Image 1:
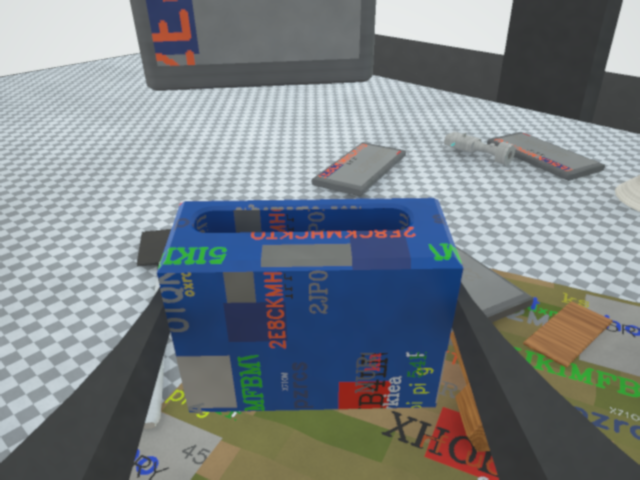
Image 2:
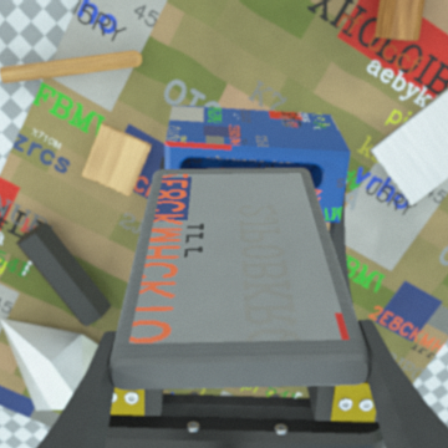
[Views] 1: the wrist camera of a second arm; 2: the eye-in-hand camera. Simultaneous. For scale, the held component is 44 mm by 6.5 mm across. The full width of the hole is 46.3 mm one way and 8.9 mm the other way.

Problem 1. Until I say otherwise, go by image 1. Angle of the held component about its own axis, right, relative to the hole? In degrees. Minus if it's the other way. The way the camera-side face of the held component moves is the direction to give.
4

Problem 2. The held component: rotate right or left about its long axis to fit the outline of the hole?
Left

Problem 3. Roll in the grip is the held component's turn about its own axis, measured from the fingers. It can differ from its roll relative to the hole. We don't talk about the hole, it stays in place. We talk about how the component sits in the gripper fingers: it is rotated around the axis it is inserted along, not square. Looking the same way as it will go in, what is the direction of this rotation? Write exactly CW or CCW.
CW

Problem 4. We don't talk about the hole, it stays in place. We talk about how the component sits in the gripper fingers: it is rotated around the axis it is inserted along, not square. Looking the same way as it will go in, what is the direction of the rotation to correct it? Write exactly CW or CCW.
CCW

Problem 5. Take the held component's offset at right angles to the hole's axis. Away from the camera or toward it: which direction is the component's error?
Away from the camera.

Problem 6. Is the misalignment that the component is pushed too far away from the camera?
Yes

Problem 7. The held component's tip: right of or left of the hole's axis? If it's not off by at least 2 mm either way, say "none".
Left

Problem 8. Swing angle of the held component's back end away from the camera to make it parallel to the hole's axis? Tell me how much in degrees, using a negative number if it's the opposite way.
0

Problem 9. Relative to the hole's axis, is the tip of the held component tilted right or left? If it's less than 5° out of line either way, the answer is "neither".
neither
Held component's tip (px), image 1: x=261, y=82
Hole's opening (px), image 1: x=302, y=217
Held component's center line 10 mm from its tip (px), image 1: x=257, y=29
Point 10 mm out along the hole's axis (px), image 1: x=301, y=176
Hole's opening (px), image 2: x=251, y=174
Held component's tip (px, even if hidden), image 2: x=231, y=178
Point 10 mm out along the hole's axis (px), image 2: x=253, y=186
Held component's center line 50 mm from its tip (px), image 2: x=235, y=260
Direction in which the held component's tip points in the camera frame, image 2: [-0.04, -0.51, 0.86]
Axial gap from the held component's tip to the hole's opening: 26.8 mm
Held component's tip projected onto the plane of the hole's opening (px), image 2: x=230, y=148
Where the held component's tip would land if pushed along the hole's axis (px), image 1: x=269, y=197

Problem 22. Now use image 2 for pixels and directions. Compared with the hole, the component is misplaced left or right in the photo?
Left

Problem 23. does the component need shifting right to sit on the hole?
yes
